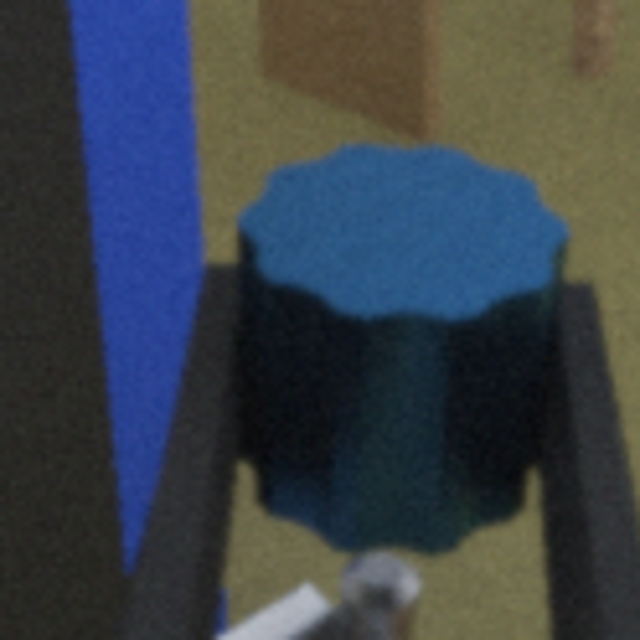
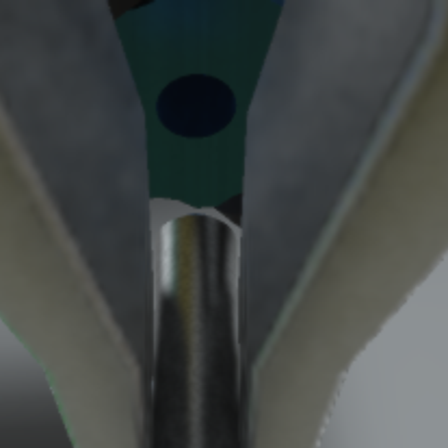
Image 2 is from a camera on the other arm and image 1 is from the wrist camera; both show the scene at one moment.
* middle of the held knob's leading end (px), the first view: (390, 451)
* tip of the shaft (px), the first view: (381, 570)
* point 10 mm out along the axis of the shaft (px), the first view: (387, 489)
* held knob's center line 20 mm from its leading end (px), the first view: (402, 256)
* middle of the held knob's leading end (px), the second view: (196, 106)
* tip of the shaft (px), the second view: (196, 229)
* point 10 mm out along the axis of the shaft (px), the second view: (196, 143)
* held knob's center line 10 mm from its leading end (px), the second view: (192, 30)
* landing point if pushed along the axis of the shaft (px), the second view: (196, 229)
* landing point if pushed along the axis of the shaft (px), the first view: (381, 570)
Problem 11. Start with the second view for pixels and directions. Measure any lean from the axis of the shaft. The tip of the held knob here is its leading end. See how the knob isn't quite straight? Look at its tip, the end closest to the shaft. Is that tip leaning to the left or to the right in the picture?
Right
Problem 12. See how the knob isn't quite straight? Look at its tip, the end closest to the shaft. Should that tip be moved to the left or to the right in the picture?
Left
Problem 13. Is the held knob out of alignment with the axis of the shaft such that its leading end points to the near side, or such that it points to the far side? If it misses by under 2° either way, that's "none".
none
